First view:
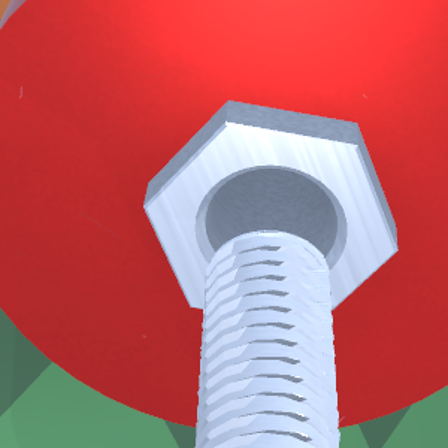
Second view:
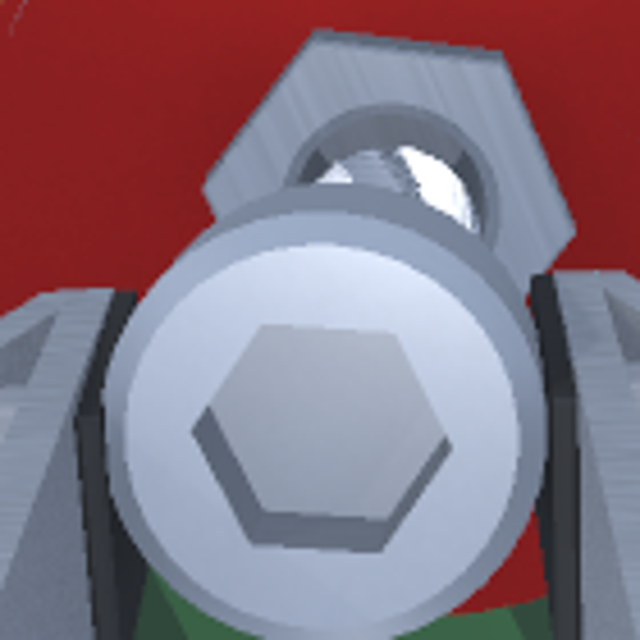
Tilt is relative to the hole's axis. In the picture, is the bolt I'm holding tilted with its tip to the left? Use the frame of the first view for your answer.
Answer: Yes

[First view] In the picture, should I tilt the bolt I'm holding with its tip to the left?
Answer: No

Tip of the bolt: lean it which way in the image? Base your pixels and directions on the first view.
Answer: Right

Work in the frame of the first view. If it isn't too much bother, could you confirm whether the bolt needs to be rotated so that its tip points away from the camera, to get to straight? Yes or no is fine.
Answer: Yes

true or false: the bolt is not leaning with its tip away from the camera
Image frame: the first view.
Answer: true
